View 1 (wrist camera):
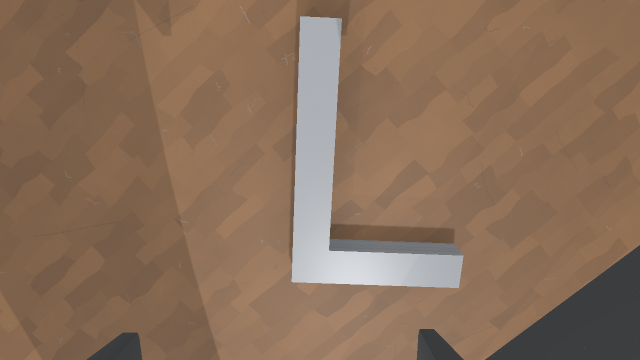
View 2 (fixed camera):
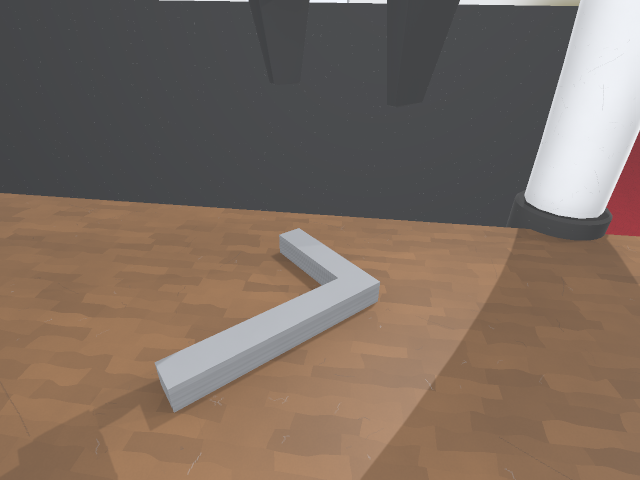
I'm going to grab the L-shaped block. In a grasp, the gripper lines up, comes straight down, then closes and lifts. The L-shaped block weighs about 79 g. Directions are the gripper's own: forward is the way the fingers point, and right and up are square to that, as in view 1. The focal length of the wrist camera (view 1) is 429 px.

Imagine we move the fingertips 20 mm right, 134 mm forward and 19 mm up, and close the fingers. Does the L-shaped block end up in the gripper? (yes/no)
yes

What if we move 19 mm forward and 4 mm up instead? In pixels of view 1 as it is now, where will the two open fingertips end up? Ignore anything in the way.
[163, 307] and [404, 305]

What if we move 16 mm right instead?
[199, 357] and [473, 354]

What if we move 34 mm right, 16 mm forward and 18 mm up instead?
[267, 271] and [518, 268]
